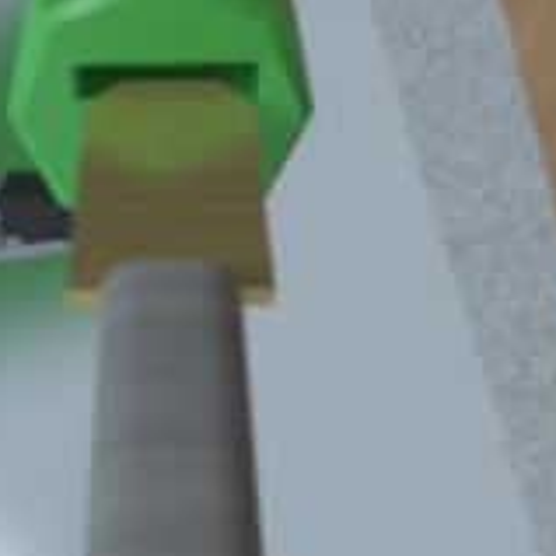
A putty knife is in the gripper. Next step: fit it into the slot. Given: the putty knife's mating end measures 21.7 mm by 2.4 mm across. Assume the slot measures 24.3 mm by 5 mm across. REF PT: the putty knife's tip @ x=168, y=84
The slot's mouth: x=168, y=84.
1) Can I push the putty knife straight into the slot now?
Yes. It's lined up and straight, so push it straight in.
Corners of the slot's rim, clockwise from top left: x=76, y=68, x=260, y=65, x=259, y=99, x=78, y=102
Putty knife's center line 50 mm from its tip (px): x=171, y=333
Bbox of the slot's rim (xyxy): [76, 65, 260, 102]
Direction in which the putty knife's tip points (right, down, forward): [0.01, -0.69, 0.72]
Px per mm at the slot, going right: 7.5
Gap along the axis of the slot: 0.1 mm
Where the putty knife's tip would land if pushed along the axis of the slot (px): x=168, y=84
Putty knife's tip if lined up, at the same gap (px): x=168, y=84
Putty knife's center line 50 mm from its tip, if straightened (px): x=171, y=333
